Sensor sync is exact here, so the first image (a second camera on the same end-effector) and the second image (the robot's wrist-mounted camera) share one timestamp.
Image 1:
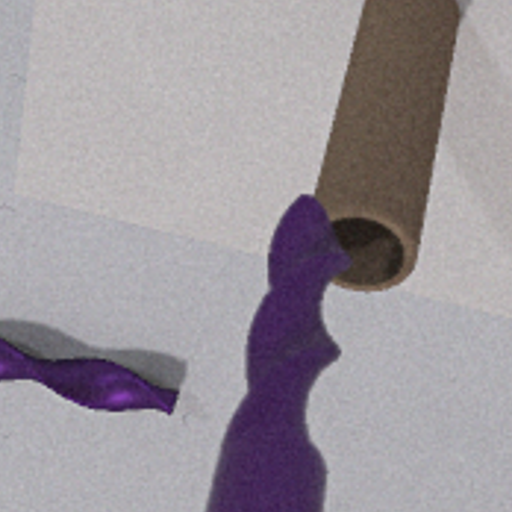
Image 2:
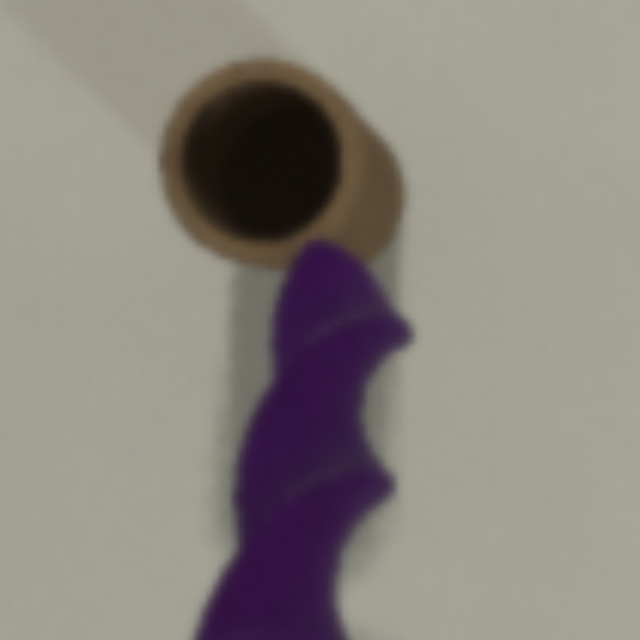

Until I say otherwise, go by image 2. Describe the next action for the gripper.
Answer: Tilt the gripped bit's tail end 21.3° up in the image, pivoting on its leading end. Shift the gripped bit 5.9 mm left and 8.0 mm up in the image. Then push it straight in.
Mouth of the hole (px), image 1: [359, 252]
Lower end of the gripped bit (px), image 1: [315, 229]
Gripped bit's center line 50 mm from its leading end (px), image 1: [270, 481]
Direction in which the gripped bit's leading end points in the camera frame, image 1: [0.00, -0.30, 0.95]
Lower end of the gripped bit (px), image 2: [349, 294]
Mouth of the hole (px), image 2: [261, 161]
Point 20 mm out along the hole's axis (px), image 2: [223, 140]
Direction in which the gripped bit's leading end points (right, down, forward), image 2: [0.00, -0.30, 0.95]
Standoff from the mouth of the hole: 7.5 mm
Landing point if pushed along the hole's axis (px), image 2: [358, 295]
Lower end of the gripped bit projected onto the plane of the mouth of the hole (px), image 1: [327, 181]
